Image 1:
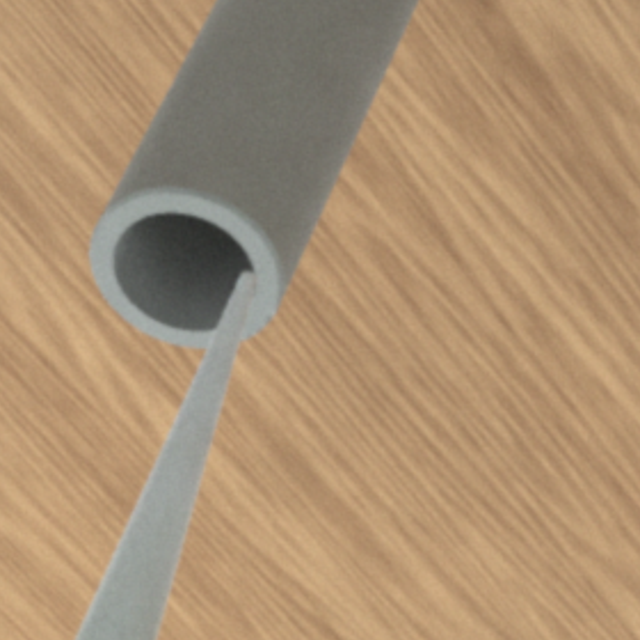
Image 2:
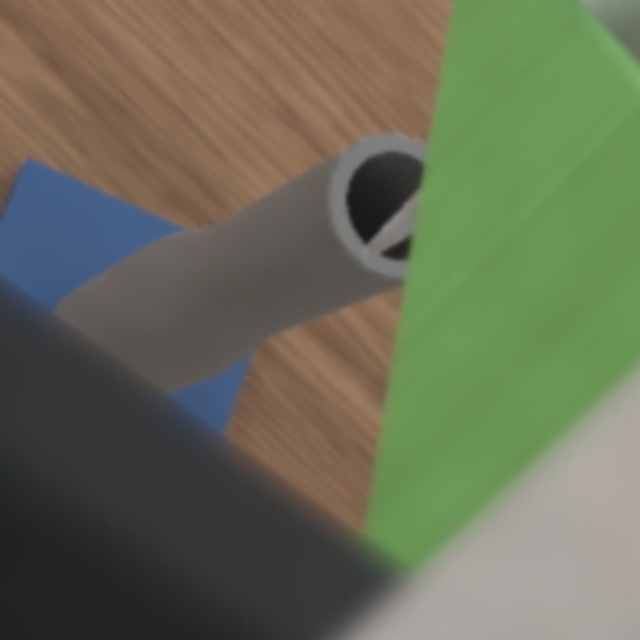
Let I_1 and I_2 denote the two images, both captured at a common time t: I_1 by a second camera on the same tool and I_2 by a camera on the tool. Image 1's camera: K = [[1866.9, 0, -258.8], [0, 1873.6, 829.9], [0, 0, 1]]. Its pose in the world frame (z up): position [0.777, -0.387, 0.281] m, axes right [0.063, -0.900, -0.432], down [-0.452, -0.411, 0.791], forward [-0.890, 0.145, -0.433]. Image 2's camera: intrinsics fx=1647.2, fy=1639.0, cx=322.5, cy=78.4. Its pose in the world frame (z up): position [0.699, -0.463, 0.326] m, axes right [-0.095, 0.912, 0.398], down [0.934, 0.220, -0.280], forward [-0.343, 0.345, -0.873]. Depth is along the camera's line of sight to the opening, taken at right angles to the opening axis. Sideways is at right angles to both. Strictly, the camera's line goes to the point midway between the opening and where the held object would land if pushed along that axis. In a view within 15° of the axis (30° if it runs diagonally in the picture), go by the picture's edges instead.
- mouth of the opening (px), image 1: [183, 273]
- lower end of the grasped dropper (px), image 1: [248, 277]
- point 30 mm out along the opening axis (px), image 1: [75, 491]
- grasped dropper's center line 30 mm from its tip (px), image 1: [153, 539]
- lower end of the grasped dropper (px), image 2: [369, 252]
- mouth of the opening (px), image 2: [397, 205]
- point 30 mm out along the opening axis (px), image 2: [513, 149]
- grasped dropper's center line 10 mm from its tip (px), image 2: [400, 226]
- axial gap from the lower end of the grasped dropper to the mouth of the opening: 6.5 mm
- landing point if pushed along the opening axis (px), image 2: [347, 261]
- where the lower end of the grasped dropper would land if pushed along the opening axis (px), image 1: [270, 231]
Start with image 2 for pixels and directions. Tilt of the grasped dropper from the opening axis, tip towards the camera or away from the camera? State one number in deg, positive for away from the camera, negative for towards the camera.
0
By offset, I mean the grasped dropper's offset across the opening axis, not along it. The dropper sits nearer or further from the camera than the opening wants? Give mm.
Nearer, 10.0 mm.
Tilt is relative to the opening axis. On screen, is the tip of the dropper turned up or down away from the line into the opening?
down
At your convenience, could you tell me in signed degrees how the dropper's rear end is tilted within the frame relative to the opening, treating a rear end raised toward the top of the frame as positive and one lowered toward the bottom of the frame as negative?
+7°
